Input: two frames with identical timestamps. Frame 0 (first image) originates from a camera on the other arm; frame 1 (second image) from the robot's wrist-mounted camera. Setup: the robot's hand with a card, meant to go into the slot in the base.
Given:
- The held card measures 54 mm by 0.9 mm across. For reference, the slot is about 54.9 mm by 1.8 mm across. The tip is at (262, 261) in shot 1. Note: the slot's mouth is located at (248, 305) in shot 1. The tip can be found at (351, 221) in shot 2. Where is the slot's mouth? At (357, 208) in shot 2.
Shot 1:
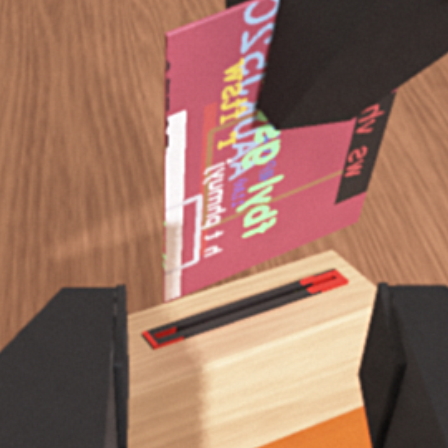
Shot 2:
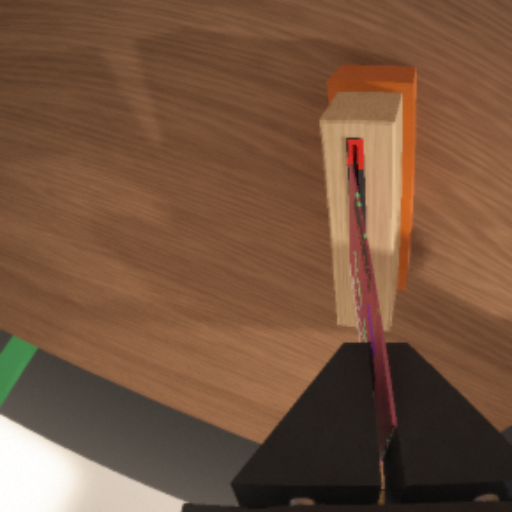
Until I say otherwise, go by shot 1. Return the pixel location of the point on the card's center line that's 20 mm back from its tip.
(270, 212)
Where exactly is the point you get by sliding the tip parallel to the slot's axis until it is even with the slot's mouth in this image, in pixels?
(255, 302)
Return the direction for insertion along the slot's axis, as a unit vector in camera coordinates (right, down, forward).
[0.00, 0.75, 0.66]
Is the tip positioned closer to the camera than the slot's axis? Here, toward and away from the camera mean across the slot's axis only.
No
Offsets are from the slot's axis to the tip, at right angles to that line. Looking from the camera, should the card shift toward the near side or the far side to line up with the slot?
Near side
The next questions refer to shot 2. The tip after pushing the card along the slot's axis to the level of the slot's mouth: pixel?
(356, 203)
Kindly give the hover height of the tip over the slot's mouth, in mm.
13
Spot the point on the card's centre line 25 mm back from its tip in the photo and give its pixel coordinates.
(359, 274)
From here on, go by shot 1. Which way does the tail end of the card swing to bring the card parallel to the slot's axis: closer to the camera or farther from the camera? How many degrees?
20 degrees farther
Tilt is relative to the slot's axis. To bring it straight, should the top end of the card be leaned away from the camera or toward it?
Lean it 20 degrees away from the camera.
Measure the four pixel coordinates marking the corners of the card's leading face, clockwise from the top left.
(168, 299), (350, 221), (352, 224), (170, 301)
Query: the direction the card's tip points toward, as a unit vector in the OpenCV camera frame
[0.07, 0.48, 0.87]
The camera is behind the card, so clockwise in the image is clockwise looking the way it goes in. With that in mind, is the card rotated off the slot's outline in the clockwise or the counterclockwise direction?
It's rotated off in the clockwise direction.
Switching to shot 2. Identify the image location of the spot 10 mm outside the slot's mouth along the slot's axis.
(353, 222)
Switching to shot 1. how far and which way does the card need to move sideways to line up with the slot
2 mm left
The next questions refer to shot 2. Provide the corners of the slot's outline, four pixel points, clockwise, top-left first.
(352, 146), (357, 146), (361, 261), (357, 261)
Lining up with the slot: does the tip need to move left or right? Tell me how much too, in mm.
1 mm right
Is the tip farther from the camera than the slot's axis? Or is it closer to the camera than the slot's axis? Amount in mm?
2 mm closer
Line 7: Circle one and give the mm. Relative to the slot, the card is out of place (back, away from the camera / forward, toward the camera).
Forward, toward the camera, 2 mm
